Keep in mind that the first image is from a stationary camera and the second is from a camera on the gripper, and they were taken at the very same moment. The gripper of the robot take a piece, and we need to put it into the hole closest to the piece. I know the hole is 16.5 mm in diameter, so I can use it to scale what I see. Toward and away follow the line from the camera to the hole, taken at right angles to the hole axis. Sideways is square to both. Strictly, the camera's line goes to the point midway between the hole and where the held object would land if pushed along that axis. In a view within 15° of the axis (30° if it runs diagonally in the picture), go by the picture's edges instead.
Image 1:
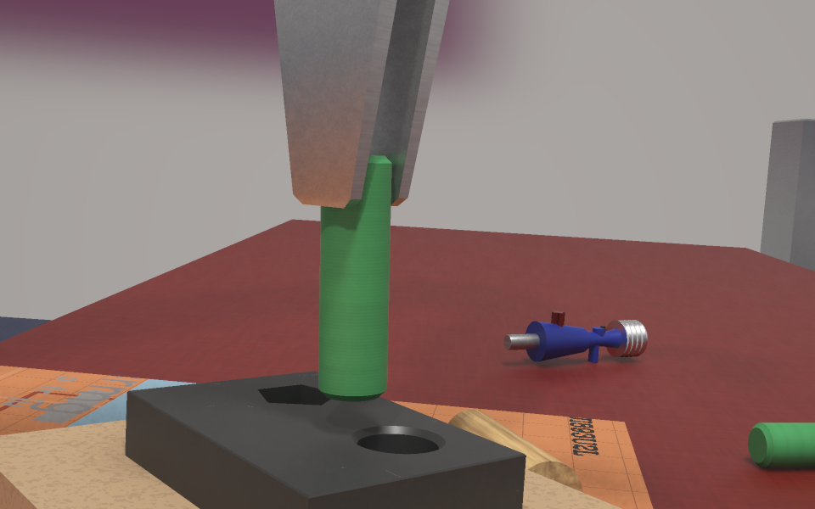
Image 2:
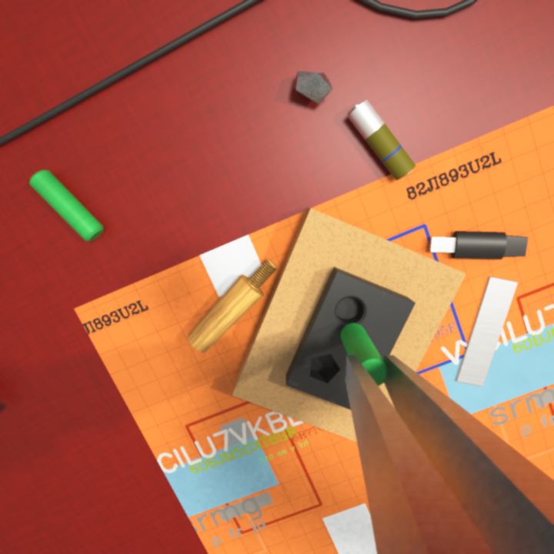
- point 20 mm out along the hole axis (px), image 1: [404, 341]
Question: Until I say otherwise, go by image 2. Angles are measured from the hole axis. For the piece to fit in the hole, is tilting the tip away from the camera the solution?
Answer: Yes
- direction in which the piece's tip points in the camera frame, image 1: [-0.02, 0.99, 0.10]
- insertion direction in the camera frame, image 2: [0.00, -0.20, 0.98]
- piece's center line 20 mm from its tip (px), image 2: [359, 348]
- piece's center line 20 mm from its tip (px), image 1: [354, 298]
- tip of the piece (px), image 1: [352, 394]
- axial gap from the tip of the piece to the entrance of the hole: 7.2 mm
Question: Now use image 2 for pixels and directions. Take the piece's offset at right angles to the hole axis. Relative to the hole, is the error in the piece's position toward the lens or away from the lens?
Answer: Away from the lens
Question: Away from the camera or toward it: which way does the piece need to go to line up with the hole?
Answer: toward
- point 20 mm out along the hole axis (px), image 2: [357, 322]
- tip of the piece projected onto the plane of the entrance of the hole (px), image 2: [350, 329]
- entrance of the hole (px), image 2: [350, 311]
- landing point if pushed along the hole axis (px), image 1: [350, 429]
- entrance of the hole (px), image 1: [398, 439]
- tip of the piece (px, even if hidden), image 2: [352, 333]
